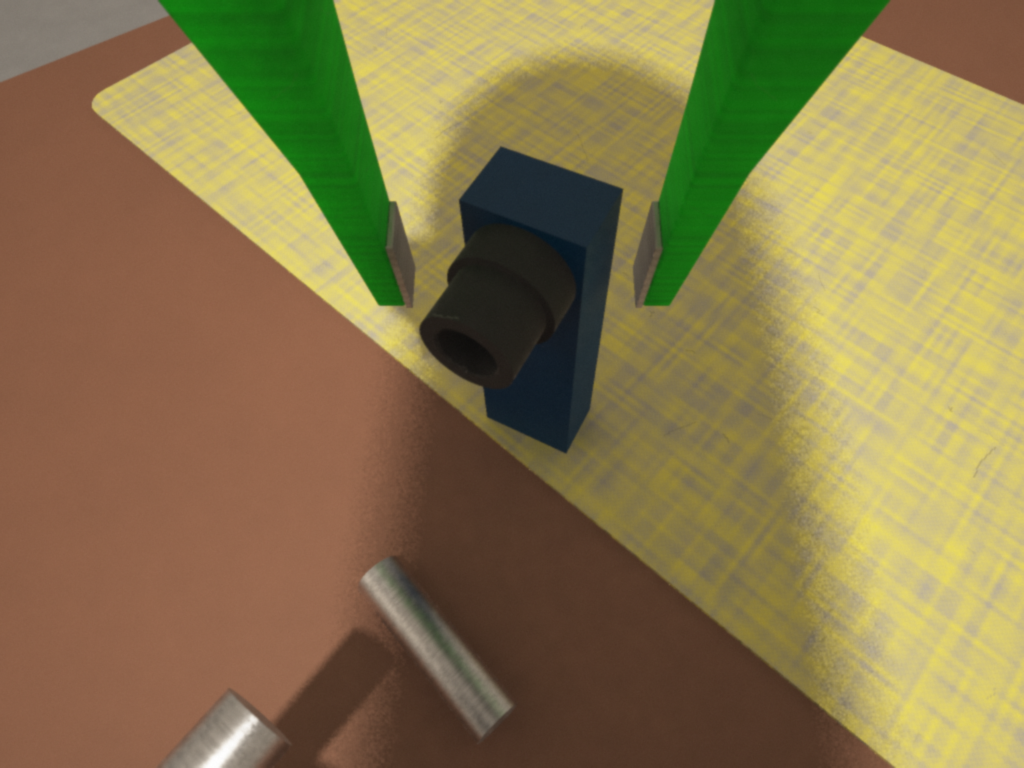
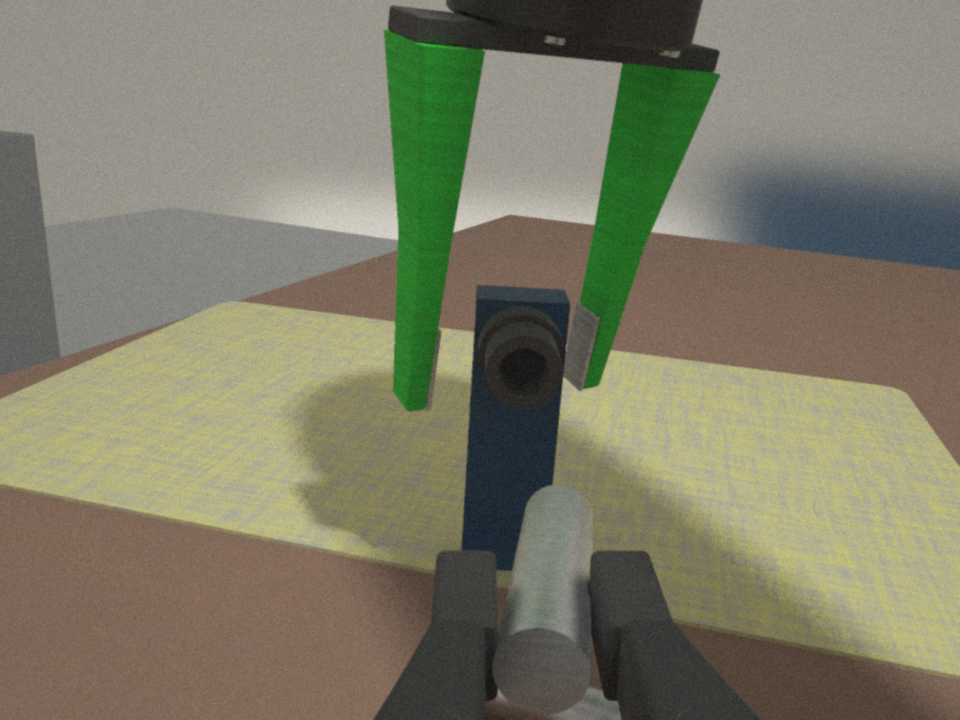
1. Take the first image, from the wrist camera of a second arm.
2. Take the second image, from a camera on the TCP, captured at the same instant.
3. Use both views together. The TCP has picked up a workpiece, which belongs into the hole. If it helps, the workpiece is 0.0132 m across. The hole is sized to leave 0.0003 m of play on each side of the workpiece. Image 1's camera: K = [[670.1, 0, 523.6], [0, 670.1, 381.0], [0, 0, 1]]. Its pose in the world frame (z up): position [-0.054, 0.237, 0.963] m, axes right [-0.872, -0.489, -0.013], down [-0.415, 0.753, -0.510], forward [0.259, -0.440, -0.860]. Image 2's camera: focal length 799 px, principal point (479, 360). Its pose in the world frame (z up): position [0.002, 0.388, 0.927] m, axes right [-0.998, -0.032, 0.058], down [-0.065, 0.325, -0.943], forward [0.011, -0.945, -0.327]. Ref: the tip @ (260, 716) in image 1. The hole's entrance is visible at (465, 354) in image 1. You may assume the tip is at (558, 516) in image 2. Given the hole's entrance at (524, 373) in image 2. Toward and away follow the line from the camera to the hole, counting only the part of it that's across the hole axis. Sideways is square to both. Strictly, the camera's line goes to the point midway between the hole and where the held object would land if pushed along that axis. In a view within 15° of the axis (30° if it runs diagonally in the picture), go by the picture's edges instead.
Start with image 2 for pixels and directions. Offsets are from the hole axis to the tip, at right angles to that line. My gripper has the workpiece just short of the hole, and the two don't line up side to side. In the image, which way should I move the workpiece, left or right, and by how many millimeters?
Left, 2.3 mm

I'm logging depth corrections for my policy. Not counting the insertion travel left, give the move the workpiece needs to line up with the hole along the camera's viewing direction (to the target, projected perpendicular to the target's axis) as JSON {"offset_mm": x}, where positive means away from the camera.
{"offset_mm": -4.7}

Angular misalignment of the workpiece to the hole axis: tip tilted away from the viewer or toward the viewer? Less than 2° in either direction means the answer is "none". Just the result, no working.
away

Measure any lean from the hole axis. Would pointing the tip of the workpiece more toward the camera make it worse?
No

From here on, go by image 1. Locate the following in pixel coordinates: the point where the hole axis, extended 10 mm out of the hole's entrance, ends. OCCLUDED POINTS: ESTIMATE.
(439, 393)

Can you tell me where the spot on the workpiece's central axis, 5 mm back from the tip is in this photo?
(234, 745)

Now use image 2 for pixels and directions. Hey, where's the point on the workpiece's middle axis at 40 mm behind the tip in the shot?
(545, 631)

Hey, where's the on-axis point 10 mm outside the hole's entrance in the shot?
(526, 386)

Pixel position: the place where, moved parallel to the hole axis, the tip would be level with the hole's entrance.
(535, 387)

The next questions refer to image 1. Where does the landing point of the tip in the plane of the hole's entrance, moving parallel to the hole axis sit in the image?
(481, 371)

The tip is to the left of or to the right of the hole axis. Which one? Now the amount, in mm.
right, 4.5 mm
